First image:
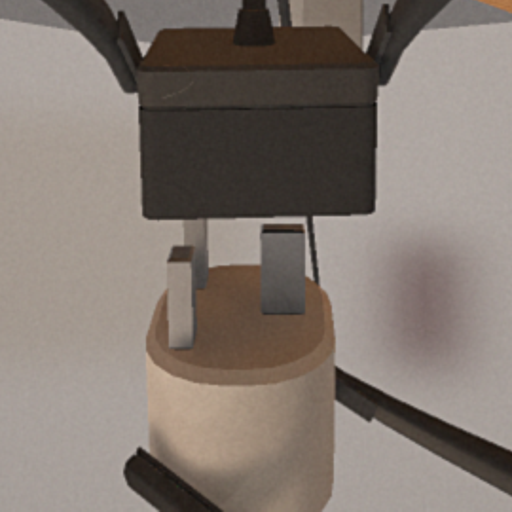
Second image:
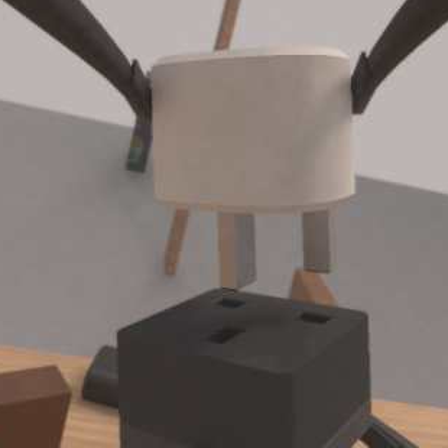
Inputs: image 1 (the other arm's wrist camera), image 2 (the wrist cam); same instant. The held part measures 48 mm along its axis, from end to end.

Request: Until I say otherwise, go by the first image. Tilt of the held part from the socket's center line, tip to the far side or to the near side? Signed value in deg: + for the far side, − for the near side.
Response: 0
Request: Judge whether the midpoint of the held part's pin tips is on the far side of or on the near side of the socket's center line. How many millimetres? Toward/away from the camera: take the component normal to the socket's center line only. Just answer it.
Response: Near side, 1.5 mm
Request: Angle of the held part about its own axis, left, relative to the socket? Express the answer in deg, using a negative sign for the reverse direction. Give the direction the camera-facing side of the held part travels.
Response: 4
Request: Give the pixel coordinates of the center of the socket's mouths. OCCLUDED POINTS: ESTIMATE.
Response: (255, 174)
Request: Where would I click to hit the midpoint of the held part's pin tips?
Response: (241, 226)
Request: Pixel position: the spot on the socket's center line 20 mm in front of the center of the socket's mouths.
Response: (256, 278)
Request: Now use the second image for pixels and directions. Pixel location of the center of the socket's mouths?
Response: (245, 322)
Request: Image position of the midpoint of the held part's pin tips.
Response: (256, 276)
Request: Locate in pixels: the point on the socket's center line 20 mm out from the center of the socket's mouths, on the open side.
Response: (242, 228)
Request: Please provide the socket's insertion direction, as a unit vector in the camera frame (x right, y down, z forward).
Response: [0.03, 1.00, -0.02]
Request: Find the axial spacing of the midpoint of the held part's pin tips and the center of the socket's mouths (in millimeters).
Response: 9.3 mm
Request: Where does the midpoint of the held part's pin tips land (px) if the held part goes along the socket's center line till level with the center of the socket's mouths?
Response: (257, 319)
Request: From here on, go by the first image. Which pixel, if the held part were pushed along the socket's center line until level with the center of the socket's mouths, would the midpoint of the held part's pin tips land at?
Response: (240, 177)
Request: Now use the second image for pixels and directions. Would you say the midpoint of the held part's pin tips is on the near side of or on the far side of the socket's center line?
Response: Far side
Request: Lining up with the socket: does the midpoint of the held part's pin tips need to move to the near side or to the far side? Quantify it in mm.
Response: Near side, 1.4 mm
